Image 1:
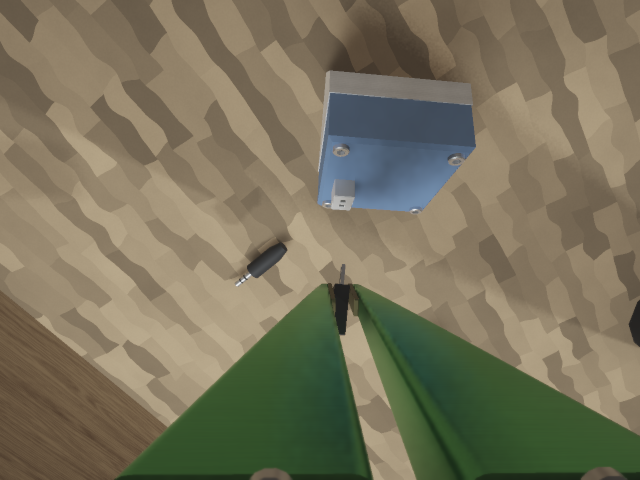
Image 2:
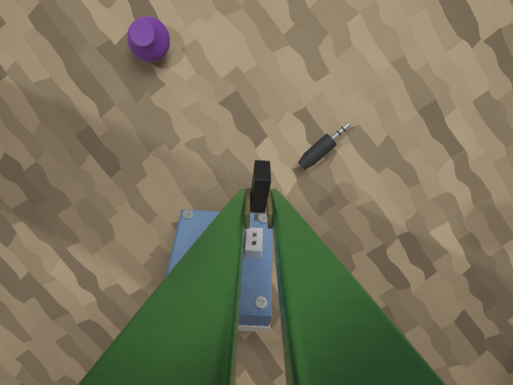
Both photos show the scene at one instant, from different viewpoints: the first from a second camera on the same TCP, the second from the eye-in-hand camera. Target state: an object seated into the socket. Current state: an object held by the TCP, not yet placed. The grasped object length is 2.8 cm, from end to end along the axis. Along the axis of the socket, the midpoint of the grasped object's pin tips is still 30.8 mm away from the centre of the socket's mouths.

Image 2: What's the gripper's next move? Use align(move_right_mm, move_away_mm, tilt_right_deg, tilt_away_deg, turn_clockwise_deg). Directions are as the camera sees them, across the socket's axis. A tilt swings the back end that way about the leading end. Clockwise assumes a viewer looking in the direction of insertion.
align(0.2, 5.4, -3, -4, 2)
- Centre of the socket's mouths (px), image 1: [342, 203]
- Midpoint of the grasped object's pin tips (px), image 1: [343, 265]
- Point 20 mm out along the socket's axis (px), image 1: [341, 245]
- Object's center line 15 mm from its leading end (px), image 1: [339, 301]
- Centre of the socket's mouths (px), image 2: [254, 238]
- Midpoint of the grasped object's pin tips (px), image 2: [255, 215]
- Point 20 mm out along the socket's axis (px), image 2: [255, 218]
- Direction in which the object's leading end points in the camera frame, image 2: [-0.10, 0.67, 0.73]
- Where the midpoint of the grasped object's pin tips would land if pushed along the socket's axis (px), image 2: [253, 247]
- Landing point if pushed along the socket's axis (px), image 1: [344, 198]
